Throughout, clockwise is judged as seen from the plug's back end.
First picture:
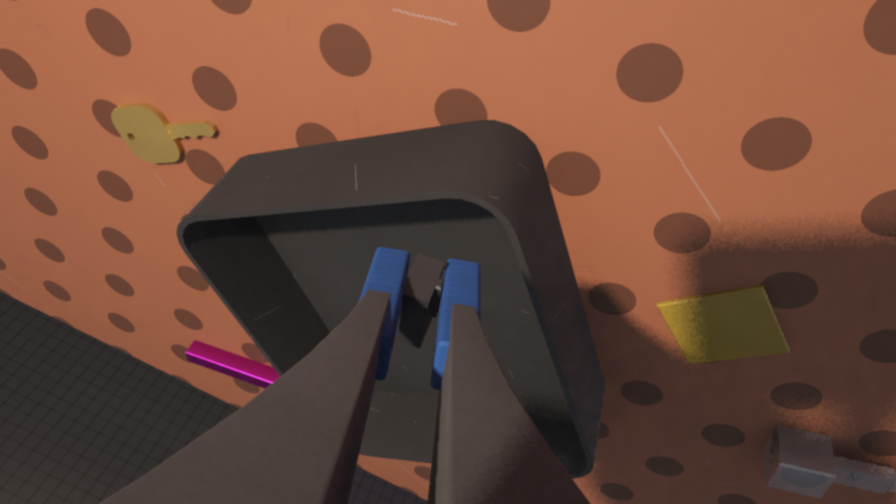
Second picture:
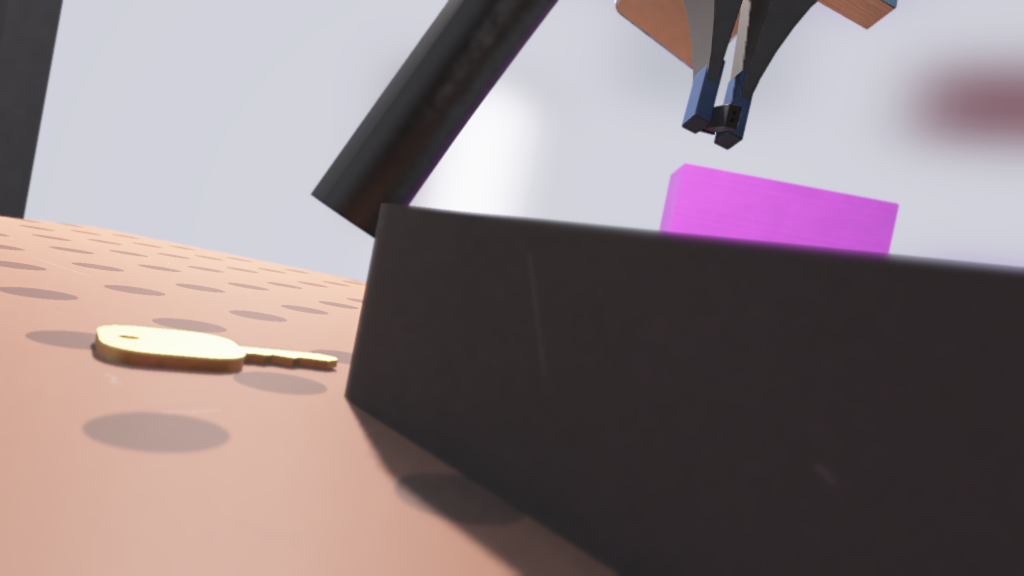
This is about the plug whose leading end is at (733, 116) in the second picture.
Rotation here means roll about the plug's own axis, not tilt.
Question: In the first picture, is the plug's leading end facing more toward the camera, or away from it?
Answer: away
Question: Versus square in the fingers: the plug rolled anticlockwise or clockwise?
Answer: clockwise
